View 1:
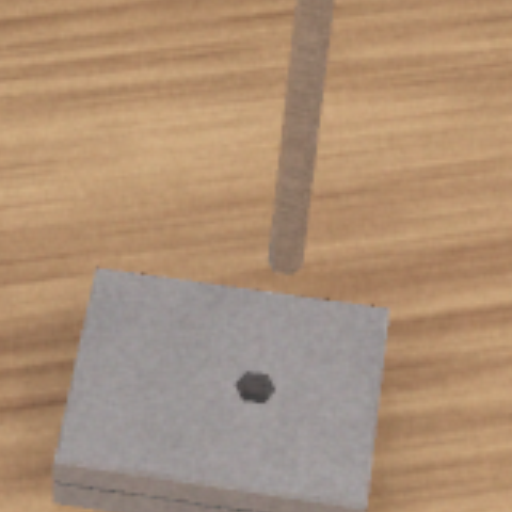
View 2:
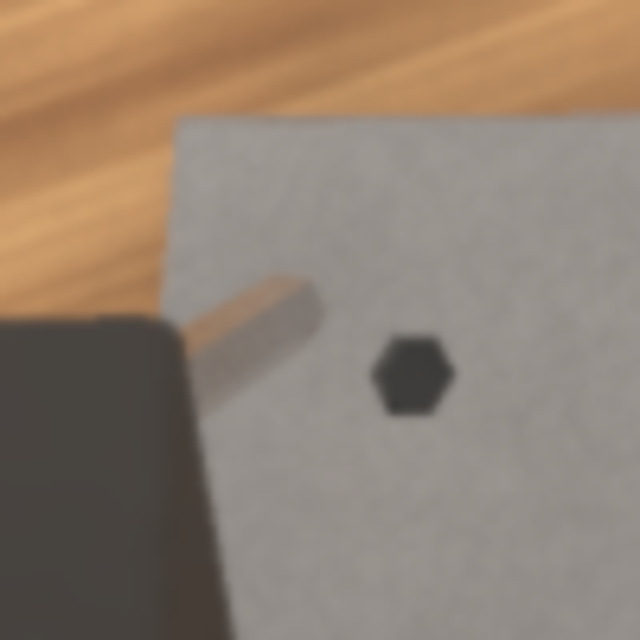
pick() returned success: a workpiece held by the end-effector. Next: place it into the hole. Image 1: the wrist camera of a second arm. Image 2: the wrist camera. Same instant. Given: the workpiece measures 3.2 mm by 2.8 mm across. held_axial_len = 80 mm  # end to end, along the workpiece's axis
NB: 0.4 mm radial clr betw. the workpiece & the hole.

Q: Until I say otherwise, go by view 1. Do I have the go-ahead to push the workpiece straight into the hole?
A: Not yet. Tilt the workpiece's tail end 9° closer to the camera, pivoting on its leading end. Roll it 8° counterclockwise, as seen from its tail end. Shift the workpiece 0.0016 m left and 0.0021 m farther from the camera. Then guide it straight in.

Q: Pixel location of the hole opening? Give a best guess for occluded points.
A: (255, 387)

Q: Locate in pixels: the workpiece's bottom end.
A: (284, 265)

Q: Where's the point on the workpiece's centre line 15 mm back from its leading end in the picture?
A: (299, 135)

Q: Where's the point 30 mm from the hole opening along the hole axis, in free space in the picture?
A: (274, 186)

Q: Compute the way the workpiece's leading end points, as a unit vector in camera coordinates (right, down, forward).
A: [-0.02, 0.78, 0.62]

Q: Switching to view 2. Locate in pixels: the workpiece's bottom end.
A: (288, 311)

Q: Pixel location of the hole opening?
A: (412, 374)

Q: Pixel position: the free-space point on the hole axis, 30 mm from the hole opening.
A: (286, 356)

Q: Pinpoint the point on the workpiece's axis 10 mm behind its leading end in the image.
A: (234, 345)

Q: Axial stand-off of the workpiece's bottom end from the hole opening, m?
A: 0.0217 m

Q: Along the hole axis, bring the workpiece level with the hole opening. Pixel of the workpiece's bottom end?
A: (379, 330)

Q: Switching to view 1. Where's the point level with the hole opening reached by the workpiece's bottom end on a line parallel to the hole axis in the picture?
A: (270, 406)

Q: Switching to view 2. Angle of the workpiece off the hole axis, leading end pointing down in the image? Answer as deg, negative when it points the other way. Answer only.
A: -9
